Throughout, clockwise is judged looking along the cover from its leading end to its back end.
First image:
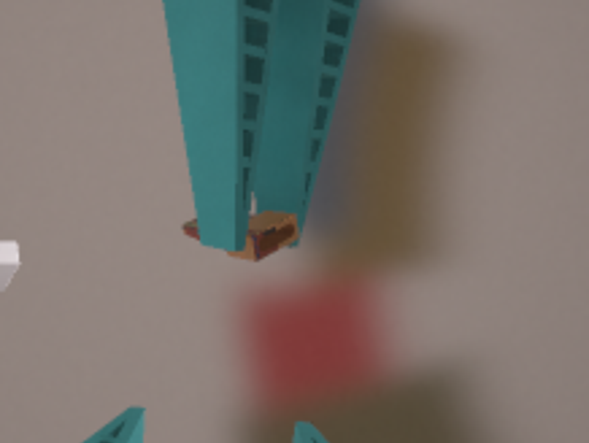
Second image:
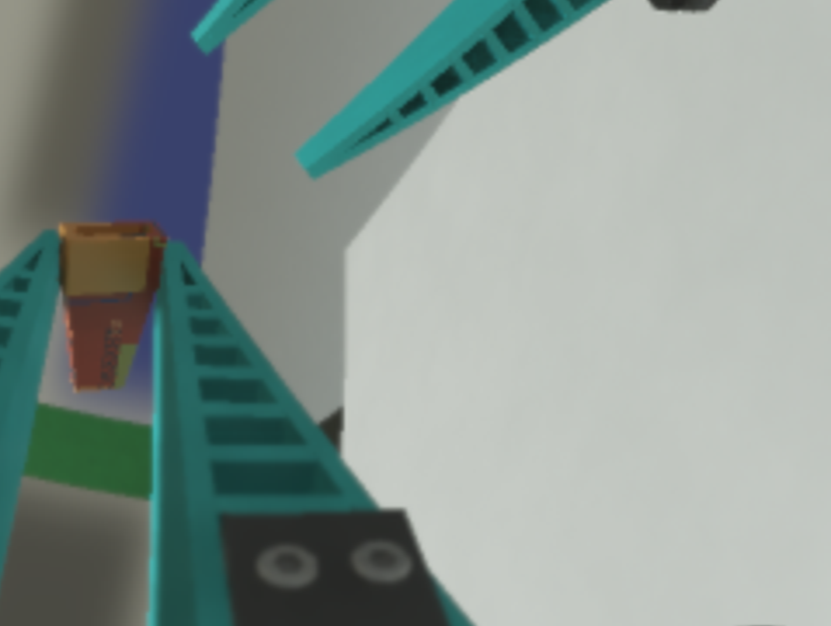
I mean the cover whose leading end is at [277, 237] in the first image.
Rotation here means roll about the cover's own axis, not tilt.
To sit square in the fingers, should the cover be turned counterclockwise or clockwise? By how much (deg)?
clockwise, 18°
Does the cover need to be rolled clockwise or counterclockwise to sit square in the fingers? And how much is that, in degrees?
clockwise, 18°
